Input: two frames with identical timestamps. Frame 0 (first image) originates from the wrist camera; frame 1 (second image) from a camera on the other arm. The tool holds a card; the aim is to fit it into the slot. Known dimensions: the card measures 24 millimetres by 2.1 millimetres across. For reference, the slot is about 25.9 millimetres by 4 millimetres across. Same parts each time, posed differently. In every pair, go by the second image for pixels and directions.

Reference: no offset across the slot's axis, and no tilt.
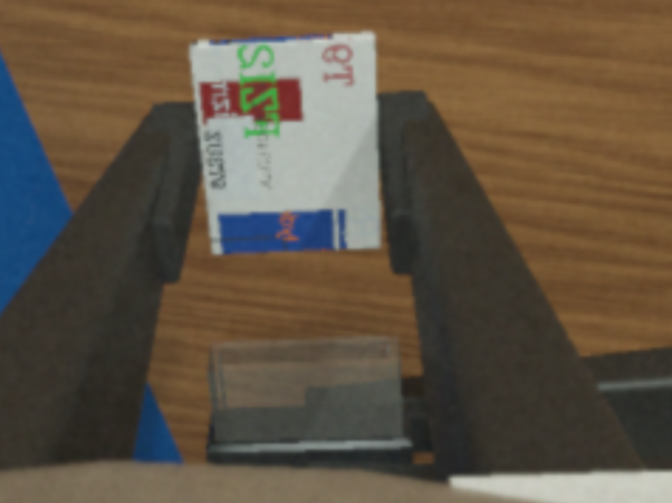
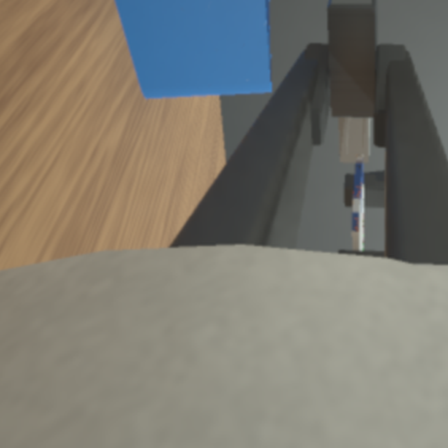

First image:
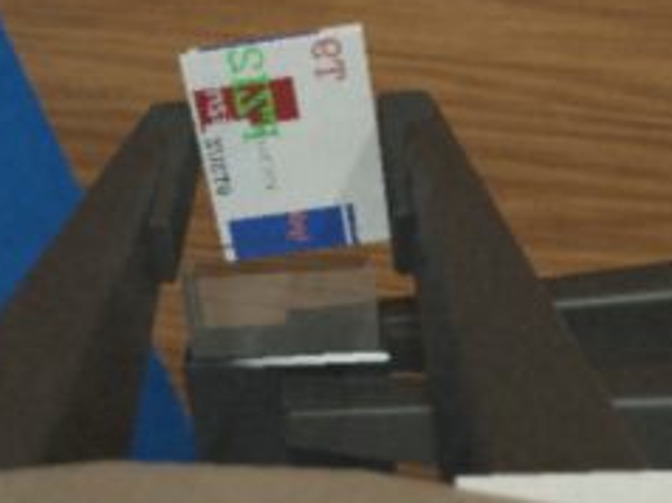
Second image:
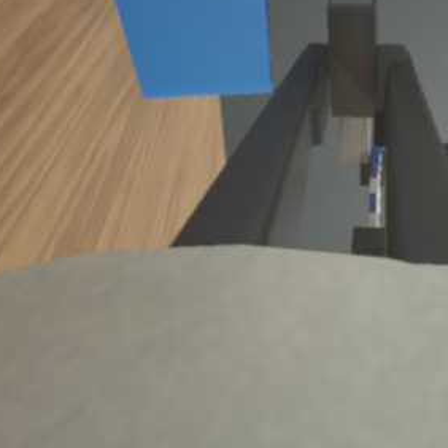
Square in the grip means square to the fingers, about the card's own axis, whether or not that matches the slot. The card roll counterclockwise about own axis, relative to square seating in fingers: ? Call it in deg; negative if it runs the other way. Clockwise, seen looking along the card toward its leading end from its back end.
0

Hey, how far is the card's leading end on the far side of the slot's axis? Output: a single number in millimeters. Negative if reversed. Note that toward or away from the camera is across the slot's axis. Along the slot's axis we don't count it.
-6

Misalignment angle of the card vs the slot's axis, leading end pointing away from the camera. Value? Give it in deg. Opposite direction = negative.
-4

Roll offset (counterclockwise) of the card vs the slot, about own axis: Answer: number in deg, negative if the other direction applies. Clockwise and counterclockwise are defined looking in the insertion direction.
1

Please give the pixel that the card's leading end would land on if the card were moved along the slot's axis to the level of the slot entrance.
(375, 140)

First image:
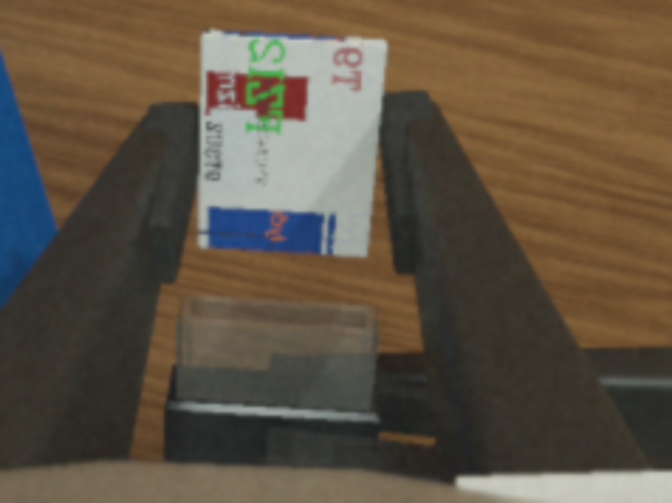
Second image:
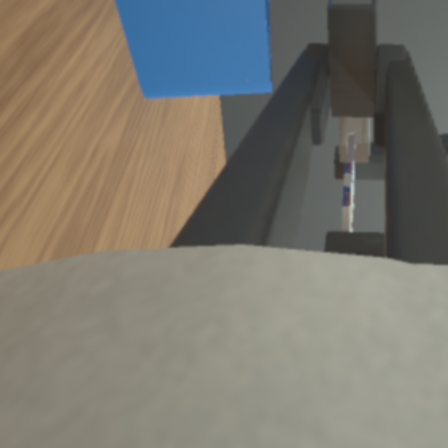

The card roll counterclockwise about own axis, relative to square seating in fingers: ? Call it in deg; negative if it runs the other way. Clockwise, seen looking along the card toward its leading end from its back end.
0

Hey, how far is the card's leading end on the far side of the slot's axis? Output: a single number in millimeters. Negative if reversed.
0

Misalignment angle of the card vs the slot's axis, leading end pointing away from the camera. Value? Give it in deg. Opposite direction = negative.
0

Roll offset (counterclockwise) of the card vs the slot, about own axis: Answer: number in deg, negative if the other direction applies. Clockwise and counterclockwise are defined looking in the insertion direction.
0

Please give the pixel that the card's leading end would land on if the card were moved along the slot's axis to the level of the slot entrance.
(348, 127)

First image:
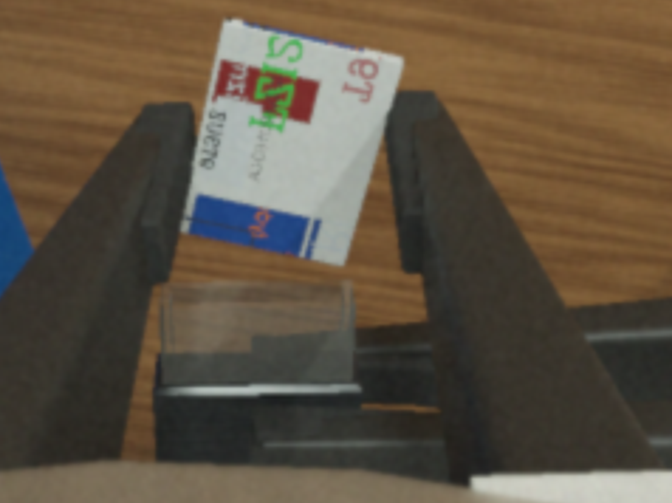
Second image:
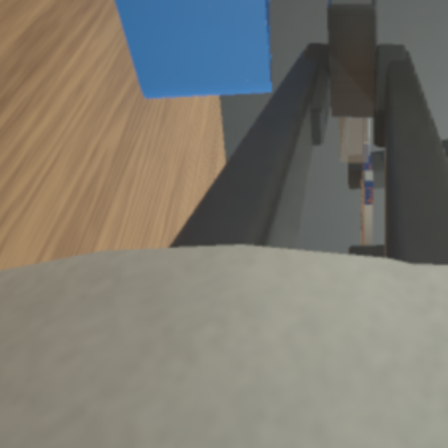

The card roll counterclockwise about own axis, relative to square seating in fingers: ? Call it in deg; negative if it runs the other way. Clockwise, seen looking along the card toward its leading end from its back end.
0

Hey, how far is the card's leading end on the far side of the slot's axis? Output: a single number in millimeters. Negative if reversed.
-1

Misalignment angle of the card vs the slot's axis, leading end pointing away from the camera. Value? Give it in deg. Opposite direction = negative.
12

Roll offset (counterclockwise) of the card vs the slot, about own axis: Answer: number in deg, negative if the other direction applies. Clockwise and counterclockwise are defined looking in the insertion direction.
-4

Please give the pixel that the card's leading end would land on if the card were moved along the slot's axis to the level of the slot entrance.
(367, 128)

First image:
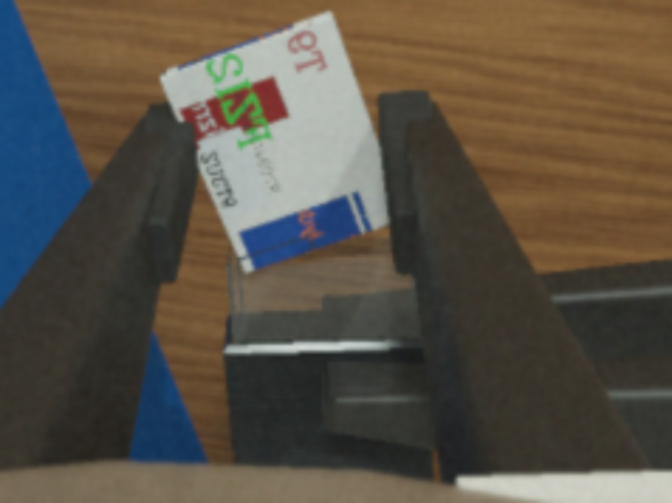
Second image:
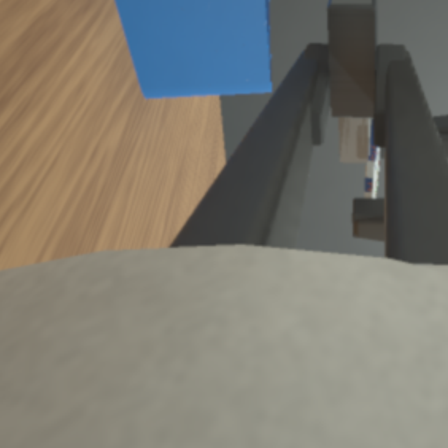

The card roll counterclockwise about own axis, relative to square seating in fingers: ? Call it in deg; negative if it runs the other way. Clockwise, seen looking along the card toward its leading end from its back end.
5

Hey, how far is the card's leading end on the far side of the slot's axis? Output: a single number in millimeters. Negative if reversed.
0

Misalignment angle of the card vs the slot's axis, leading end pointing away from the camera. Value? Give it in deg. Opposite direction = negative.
-17

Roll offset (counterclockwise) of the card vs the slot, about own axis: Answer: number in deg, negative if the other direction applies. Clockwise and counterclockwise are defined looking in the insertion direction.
4

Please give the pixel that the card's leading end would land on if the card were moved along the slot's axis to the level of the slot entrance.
(373, 127)
